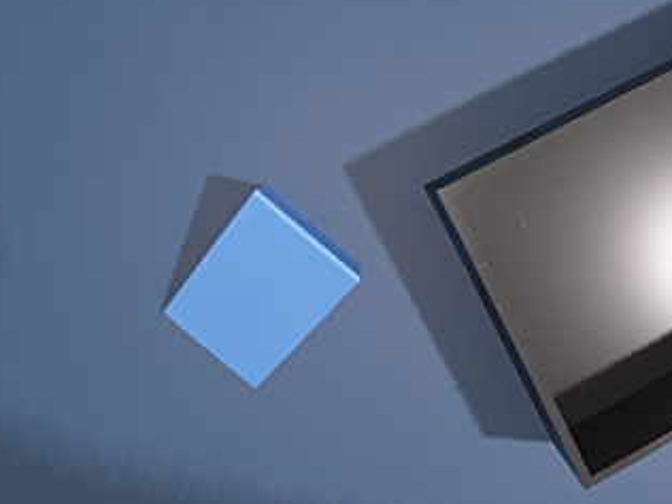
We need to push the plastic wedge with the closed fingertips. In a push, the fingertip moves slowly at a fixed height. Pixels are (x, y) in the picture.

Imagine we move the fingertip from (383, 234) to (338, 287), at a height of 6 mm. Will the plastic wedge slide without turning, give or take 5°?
No.
